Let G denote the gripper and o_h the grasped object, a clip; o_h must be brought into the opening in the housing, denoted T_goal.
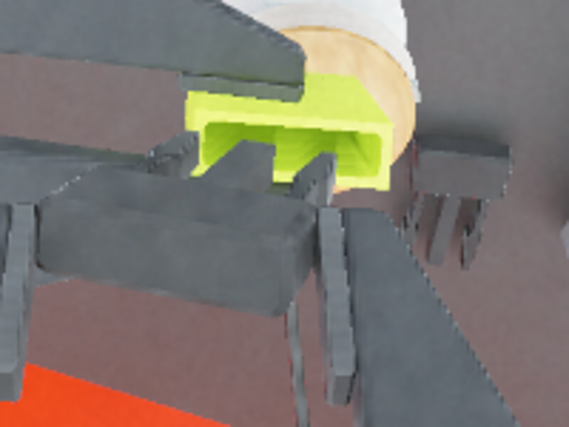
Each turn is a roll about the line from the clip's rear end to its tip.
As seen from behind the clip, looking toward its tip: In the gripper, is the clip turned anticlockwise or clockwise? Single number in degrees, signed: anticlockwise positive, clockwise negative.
-5
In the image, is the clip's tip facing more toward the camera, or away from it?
away
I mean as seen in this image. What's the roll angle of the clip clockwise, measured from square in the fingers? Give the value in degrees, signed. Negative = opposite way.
5
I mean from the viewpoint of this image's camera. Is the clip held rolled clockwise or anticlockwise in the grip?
clockwise
